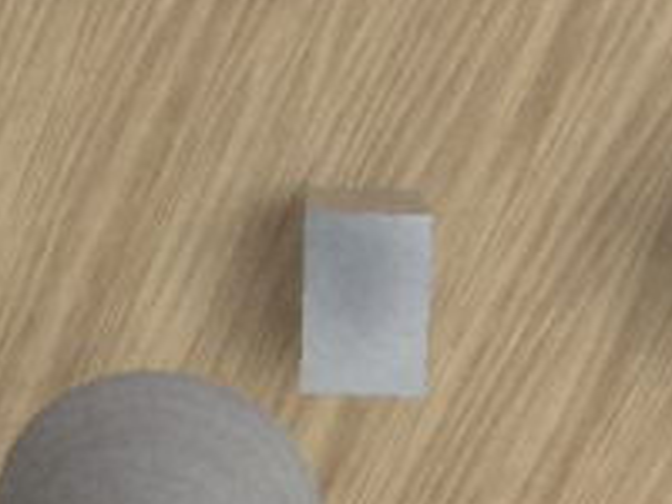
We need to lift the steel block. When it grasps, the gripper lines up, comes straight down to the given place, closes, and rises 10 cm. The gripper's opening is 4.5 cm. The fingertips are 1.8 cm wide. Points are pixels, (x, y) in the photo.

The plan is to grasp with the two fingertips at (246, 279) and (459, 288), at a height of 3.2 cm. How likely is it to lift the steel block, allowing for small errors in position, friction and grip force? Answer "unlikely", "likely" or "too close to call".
likely
